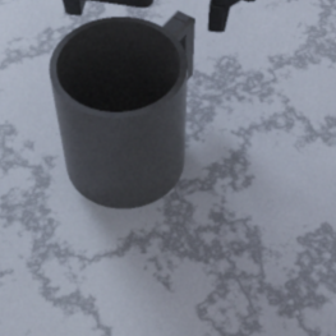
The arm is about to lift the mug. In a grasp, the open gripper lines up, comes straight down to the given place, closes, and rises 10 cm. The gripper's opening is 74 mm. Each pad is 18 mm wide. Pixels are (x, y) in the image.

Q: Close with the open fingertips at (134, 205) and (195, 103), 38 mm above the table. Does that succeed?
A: No.
